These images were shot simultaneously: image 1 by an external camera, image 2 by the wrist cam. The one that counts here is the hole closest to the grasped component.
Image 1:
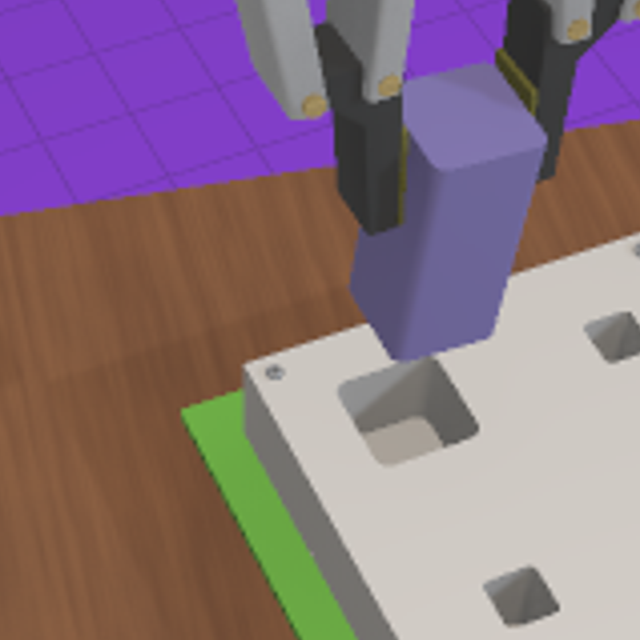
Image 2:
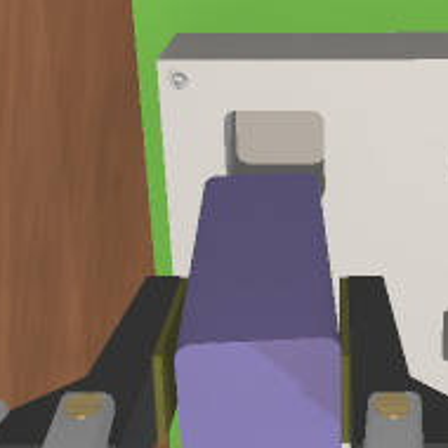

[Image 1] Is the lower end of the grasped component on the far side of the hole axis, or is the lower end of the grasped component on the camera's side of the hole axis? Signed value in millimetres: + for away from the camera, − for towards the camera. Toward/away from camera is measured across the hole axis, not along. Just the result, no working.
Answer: 0

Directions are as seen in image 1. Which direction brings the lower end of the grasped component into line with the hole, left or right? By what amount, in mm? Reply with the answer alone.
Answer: 0 mm

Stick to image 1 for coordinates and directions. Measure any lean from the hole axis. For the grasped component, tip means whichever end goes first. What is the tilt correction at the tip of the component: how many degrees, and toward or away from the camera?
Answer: 2° away from the camera

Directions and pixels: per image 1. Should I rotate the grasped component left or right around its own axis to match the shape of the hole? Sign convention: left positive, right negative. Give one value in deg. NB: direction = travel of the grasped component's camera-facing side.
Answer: 0

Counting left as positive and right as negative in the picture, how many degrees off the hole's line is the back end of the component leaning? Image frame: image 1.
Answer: -4°

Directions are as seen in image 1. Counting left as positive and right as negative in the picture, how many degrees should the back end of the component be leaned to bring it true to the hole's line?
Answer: 4°
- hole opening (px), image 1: (407, 409)
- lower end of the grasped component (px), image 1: (420, 309)
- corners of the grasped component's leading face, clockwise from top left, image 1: (344, 282), (445, 255), (498, 336), (394, 365)
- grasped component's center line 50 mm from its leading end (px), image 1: (459, 140)
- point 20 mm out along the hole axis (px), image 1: (414, 355)
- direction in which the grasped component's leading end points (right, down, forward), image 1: [-0.10, 0.57, 0.81]
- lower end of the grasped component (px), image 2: (263, 225)
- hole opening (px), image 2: (274, 157)
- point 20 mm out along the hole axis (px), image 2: (269, 191)
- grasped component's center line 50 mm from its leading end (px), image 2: (261, 379)
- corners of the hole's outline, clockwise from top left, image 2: (222, 110), (324, 110), (324, 201), (227, 201)
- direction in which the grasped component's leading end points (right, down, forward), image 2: [-0.07, -0.32, 0.95]
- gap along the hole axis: 36 mm
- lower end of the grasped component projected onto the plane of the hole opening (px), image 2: (274, 157)
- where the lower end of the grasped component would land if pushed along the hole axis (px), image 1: (407, 410)
